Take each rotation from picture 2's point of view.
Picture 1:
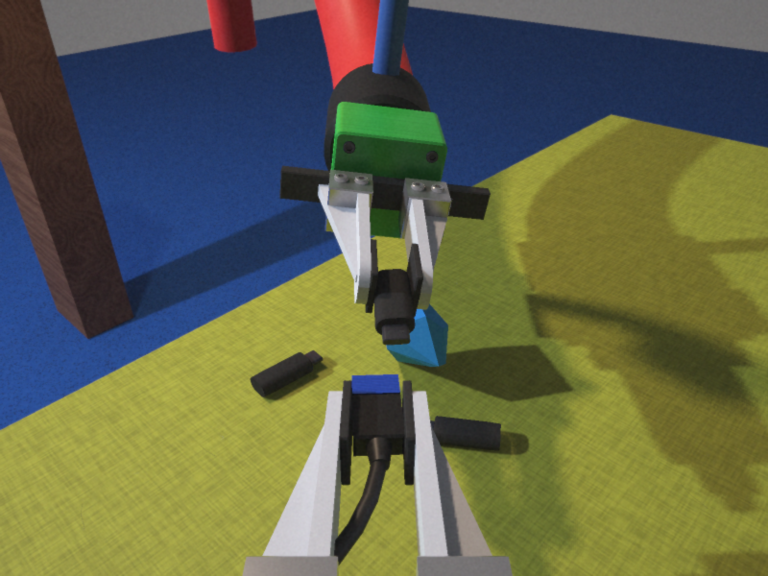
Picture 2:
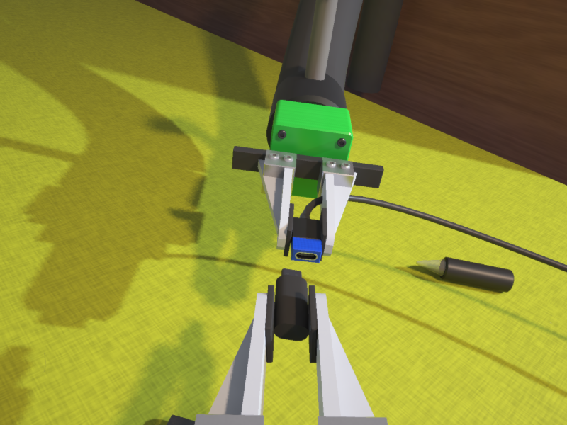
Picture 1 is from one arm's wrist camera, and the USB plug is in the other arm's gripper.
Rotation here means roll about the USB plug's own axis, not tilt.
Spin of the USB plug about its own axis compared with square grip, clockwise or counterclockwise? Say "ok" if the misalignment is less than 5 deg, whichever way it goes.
Clockwise
